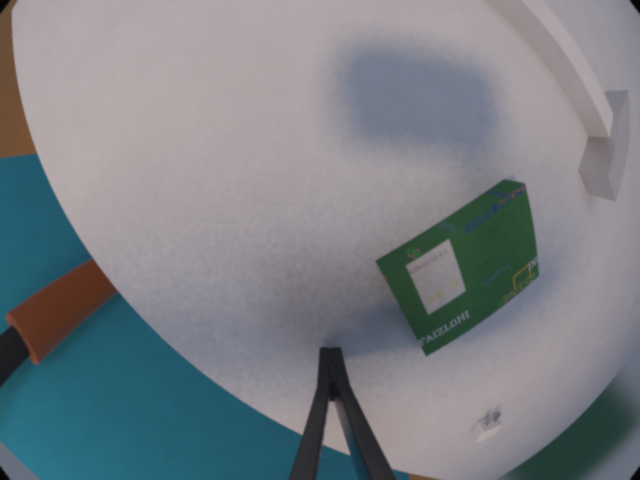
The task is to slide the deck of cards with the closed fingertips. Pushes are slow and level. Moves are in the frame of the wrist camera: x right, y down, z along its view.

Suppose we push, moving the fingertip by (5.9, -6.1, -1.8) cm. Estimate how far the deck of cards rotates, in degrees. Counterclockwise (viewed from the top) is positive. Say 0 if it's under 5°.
-28
